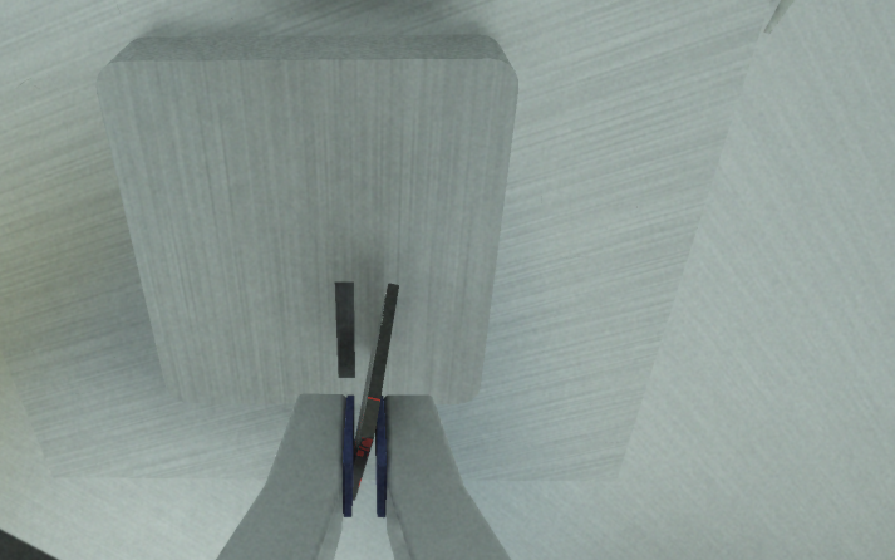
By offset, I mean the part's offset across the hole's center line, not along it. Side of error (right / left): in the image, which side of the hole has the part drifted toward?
Right
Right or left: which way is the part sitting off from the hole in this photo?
right
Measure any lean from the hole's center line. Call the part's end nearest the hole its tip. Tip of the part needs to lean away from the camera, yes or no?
Yes
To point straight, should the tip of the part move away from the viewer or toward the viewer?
away
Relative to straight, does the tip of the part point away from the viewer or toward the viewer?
toward
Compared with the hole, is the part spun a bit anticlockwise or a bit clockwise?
clockwise
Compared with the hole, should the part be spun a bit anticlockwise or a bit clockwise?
anticlockwise
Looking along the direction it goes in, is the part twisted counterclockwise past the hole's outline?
No.
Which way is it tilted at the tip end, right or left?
right
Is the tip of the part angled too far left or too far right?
Too far right
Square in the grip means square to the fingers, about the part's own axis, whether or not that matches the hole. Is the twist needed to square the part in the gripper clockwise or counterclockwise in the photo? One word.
counterclockwise
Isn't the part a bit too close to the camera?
Yes
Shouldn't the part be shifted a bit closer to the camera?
No
